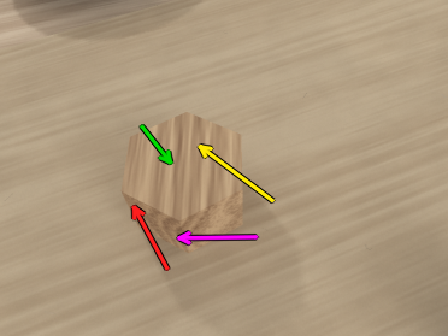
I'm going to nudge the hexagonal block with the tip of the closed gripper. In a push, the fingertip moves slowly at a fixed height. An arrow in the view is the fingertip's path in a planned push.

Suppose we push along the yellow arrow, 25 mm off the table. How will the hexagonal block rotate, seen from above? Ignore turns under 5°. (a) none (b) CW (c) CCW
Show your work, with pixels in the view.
The push goes from (272, 200) to (200, 146).
In the view, it goes mostly left.
The center of mass is at (187, 182). Projected to the push's height, it's at (185, 171).
The push's line passes above the center of mass.
Pushing left, above the center of mass, turns it counterclockwise.
Answer: c
